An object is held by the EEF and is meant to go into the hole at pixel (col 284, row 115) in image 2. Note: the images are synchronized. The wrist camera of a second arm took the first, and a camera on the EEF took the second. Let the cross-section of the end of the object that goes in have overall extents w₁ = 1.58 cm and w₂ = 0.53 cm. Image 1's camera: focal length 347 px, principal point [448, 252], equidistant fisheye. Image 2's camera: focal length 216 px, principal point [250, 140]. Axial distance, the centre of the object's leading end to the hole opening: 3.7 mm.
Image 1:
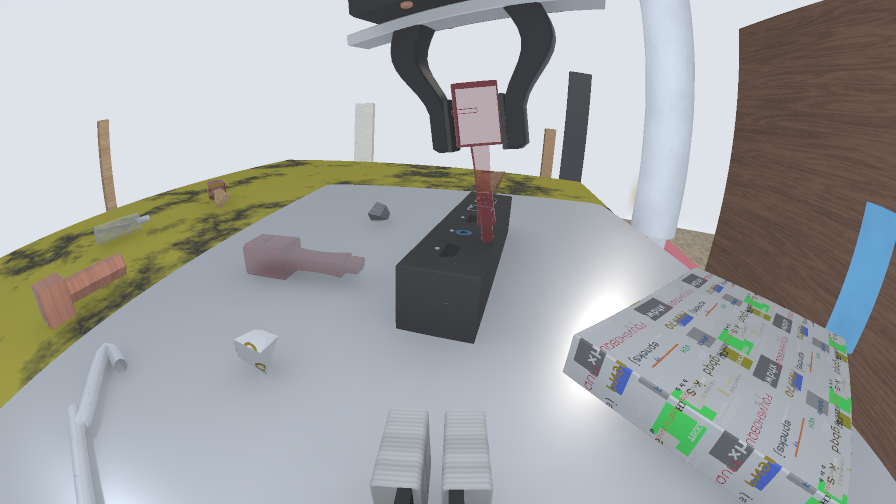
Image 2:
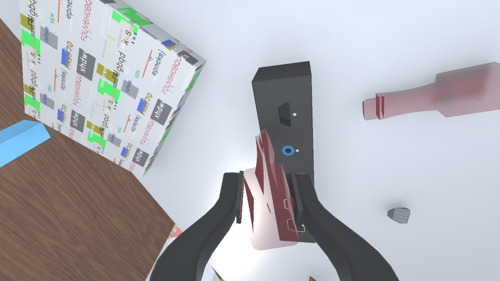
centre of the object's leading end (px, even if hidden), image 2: [264, 138]
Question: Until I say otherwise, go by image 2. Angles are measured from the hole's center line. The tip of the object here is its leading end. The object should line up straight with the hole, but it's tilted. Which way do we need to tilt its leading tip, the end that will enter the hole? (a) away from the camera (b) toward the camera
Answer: b
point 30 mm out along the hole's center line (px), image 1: [455, 184]
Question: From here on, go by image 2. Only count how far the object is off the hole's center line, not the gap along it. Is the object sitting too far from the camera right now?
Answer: Yes
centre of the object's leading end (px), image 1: [487, 237]
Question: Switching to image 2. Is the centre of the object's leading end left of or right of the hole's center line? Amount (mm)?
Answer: left, 10.1 mm
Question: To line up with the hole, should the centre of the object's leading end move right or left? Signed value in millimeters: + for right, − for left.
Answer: 10.1
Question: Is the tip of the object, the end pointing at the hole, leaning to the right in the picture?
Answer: No
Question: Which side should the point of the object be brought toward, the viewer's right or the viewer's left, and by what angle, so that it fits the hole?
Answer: The viewer's right, 9°
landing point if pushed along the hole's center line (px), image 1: [487, 244]
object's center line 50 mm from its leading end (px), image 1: [479, 131]
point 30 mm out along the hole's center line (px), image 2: [281, 141]
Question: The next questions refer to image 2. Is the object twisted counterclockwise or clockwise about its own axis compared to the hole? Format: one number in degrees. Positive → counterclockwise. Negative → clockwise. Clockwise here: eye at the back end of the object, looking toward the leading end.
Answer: 8
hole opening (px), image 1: [450, 250]
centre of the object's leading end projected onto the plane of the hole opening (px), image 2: [265, 135]
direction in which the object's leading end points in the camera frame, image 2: [0.03, -0.53, 0.85]
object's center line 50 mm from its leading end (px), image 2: [267, 192]
